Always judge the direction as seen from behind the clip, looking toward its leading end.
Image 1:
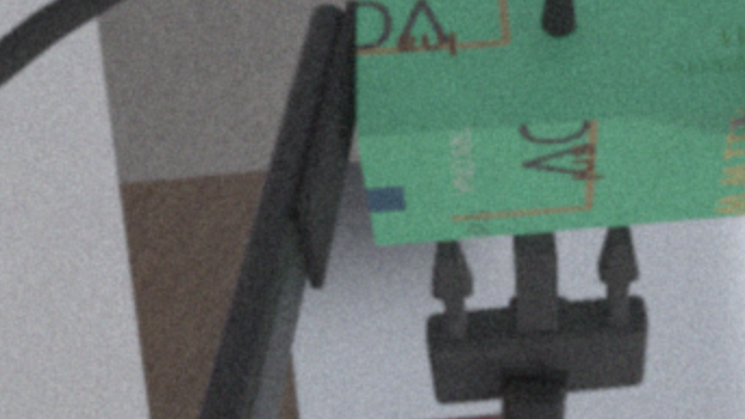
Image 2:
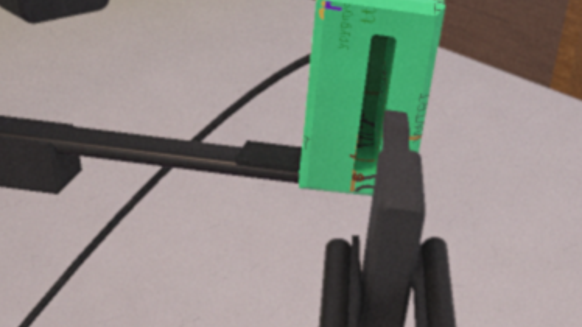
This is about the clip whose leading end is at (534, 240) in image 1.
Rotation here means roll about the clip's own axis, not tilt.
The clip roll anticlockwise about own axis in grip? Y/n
No
